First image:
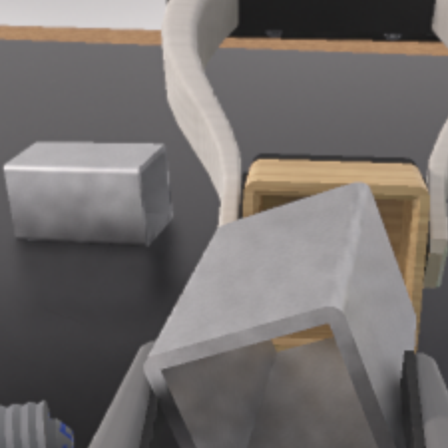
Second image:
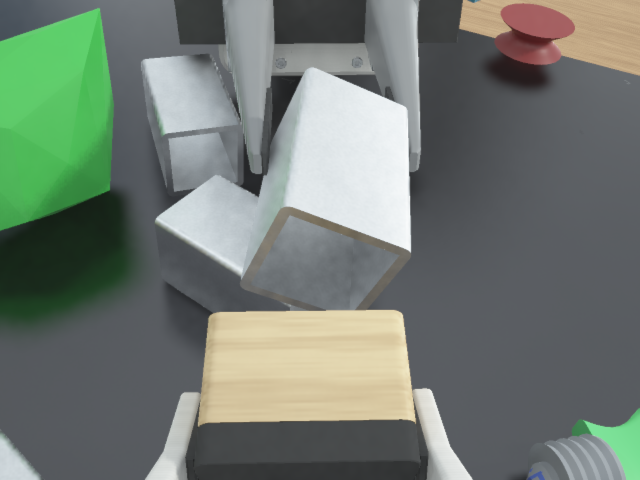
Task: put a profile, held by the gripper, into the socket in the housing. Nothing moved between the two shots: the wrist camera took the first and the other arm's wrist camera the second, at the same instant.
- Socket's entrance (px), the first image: [332, 272]
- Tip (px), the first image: [315, 276]
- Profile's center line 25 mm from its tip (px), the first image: [298, 337]
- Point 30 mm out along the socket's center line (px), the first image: [334, 323]
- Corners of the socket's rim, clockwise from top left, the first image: [259, 196], [413, 201], [402, 345], [254, 338]
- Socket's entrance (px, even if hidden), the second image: [306, 356]
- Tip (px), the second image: [321, 270]
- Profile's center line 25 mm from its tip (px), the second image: [329, 194]
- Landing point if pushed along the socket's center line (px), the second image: [323, 345]
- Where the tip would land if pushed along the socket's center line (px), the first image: [315, 248]

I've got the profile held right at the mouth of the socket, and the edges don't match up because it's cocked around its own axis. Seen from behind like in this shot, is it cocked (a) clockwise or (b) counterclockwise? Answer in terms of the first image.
b

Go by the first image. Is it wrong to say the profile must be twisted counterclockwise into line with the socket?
Yes

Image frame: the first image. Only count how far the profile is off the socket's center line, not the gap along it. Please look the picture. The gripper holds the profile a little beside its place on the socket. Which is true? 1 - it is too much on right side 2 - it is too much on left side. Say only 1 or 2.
2

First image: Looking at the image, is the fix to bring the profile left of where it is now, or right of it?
The fix is to bring it right.

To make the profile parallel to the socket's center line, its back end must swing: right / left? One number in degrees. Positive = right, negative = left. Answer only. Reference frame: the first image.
7

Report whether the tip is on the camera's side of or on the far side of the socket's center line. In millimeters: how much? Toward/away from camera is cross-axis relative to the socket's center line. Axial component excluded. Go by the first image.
Camera's side, 5.1 mm

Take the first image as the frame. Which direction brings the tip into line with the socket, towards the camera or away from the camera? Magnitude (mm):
Away, 5.1 mm

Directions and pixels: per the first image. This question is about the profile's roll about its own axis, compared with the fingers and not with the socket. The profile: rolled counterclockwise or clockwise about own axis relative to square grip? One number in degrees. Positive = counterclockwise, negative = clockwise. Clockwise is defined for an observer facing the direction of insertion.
23

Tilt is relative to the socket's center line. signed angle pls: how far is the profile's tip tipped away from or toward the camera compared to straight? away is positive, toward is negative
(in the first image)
-5°

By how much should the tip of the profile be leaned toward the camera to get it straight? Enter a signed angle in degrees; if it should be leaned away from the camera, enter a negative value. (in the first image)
-5°

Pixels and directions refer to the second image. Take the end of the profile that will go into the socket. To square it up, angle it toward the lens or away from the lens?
Away from the lens

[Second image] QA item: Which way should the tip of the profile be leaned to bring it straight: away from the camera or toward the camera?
The tip should be leaned 6° away from the camera.

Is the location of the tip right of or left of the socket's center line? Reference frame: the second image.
Right

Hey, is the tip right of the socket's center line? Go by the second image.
Yes
